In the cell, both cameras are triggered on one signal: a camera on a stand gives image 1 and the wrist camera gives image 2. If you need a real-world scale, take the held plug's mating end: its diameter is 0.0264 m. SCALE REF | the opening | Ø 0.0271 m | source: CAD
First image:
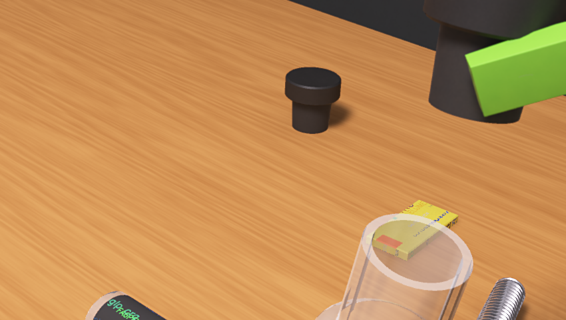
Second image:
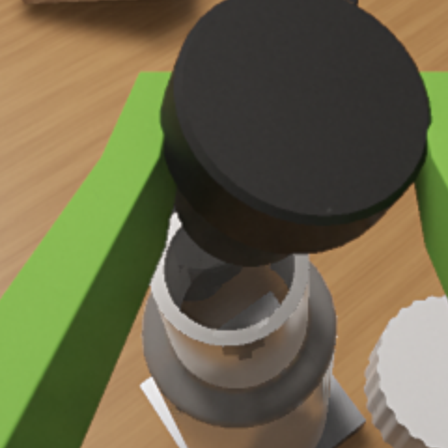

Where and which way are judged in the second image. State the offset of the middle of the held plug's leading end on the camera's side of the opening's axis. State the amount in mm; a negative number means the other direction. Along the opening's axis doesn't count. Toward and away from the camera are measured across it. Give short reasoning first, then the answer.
The second image: leading end at [245, 194], opening at [229, 264]
The first image: leading end at [473, 108], opening at [417, 250]
Let g be the gap along the axis, d the offset away from the second image's camera, and s the offset to the right in the second image
s ≈ 4.7 mm
In the second image it looks 10.6 mm out along the axis: 0.33 g + 0.94 d - 0.03 s = 10.6
In the first image it looks 40.5 mm out along the axis: 0.79 g - 0.33 d + 0.52 s = 40.5
Solving: g = 46.2 mm, d = -4.8 mm
Final answer: 4.8
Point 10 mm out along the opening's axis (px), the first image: [426, 224]
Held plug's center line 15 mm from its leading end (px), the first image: [486, 54]
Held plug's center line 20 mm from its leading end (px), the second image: [278, 143]
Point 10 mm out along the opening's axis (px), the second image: [226, 247]
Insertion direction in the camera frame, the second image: [0.00, 0.54, 0.84]
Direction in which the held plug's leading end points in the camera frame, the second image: [-0.28, 0.52, 0.81]
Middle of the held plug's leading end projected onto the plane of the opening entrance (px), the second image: [255, 284]
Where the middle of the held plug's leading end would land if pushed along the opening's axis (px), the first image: [427, 239]

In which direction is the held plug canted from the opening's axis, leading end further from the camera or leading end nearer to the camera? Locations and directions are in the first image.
Nearer

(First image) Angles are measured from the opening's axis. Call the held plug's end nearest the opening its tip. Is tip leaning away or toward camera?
toward
